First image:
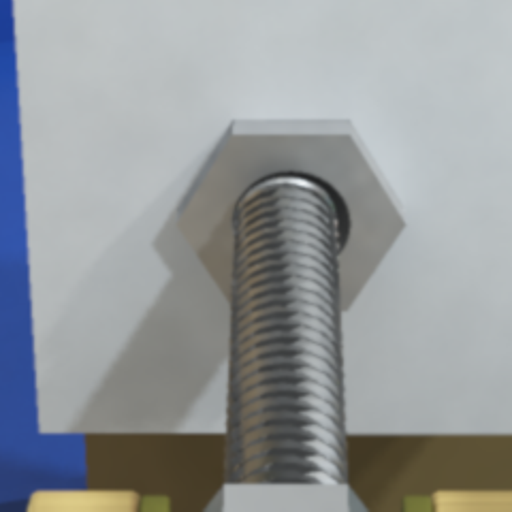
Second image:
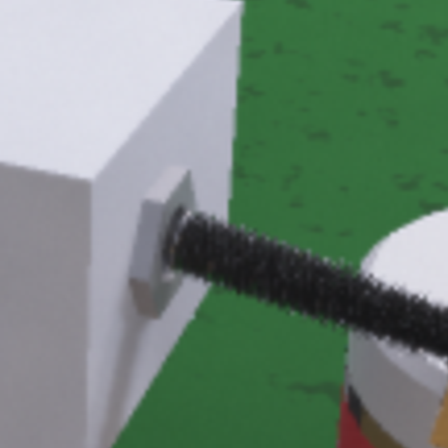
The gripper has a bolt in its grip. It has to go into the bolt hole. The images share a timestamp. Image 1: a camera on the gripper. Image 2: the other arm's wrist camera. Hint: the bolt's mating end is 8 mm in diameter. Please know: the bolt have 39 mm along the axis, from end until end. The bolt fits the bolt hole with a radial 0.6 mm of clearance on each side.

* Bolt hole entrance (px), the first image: (291,224)
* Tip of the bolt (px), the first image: (285,215)
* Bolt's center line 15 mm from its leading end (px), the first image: (285,348)
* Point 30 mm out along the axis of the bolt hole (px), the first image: (290,459)
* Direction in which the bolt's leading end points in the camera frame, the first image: [0.00, -0.51, 0.86]
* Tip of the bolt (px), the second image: (179,238)
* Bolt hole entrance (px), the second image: (174,244)
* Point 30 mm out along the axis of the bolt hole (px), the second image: (432,298)
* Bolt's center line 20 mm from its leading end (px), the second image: (345,297)
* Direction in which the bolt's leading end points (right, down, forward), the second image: [-0.92, -0.32, 0.23]
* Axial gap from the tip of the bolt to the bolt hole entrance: 0.7 mm
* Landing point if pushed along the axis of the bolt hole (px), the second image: (173,237)
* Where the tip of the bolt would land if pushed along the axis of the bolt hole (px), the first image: (285,211)
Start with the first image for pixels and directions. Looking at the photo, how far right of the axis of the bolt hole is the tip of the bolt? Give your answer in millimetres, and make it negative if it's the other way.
-0.4
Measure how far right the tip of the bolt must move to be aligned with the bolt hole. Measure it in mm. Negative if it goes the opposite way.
0.4
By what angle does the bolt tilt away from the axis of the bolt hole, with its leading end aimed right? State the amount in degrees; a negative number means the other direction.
0
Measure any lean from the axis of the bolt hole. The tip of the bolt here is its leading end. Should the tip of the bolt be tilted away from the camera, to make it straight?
Yes
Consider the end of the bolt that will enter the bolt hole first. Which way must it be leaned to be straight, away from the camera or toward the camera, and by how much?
Away from the camera, 9°
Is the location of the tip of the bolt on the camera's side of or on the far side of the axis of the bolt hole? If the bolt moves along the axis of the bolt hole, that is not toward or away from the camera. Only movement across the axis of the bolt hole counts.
Camera's side
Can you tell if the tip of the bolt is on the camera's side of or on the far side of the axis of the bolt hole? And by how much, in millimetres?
Camera's side, 1.1 mm
